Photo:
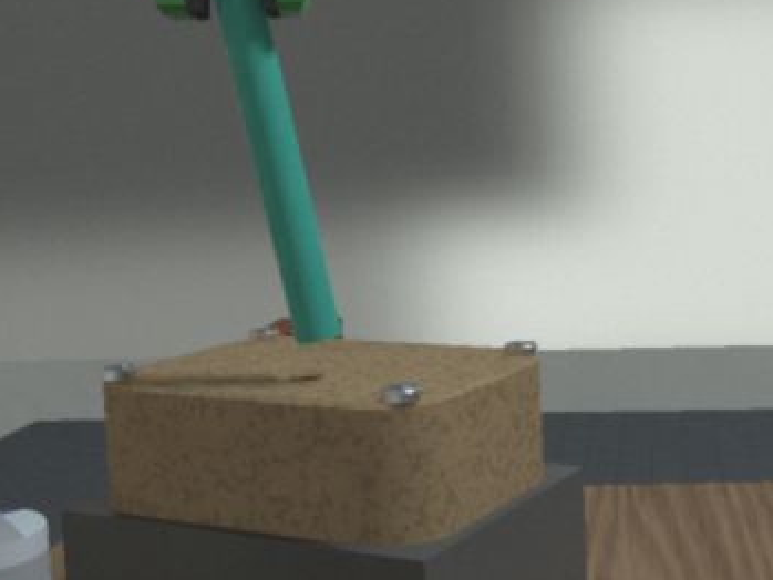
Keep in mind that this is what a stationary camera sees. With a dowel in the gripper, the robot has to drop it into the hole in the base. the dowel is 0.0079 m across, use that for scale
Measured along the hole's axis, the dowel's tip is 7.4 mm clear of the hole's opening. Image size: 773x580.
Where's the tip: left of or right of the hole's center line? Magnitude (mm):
Right, 4 mm
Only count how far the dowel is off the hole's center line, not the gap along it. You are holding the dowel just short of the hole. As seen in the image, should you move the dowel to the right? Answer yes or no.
No
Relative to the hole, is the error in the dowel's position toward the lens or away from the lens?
Toward the lens
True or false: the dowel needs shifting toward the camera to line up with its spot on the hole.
False
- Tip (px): [319, 338]
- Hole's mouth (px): [297, 377]
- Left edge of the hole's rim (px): [273, 379]
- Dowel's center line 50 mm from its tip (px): [251, 51]
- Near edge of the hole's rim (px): [297, 381]
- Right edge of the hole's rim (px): [321, 375]
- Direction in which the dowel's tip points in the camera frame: [0.21, 0.97, 0.10]
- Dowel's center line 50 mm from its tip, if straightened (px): [303, 45]
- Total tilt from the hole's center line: 10°
